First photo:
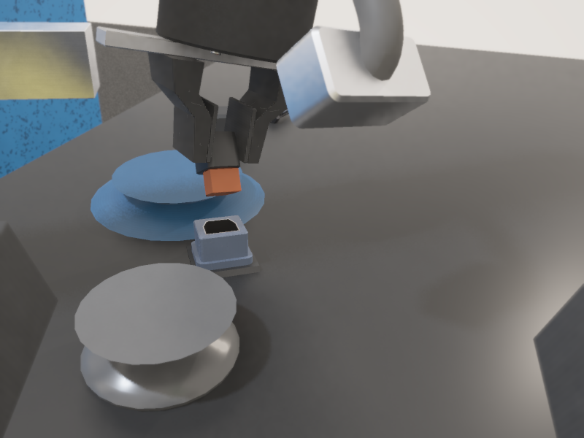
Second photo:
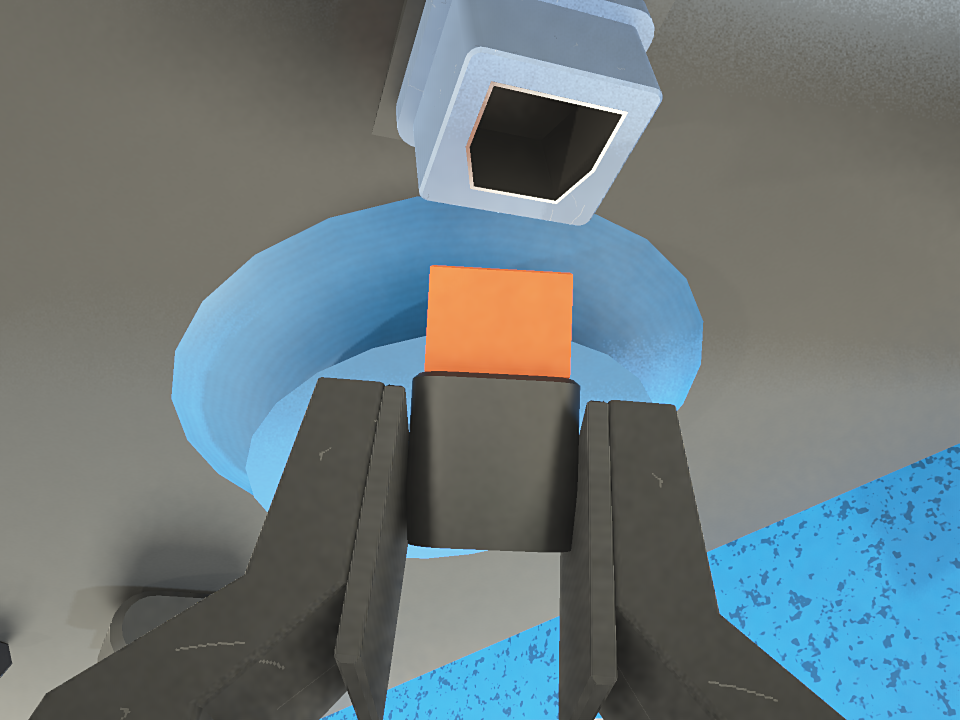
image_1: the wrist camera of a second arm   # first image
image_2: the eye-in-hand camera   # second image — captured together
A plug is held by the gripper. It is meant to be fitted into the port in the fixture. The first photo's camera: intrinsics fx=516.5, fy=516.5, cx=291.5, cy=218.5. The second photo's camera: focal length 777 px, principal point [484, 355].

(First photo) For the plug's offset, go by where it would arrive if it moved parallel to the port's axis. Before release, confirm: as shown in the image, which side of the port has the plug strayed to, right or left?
Right

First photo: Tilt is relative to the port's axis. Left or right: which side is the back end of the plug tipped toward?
Left

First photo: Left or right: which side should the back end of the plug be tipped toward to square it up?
Right

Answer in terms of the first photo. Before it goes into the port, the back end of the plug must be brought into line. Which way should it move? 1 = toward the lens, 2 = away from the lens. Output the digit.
1

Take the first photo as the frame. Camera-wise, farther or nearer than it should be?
Farther

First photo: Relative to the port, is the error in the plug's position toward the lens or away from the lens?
Away from the lens

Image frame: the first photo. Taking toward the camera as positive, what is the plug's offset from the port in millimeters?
-10.1 mm
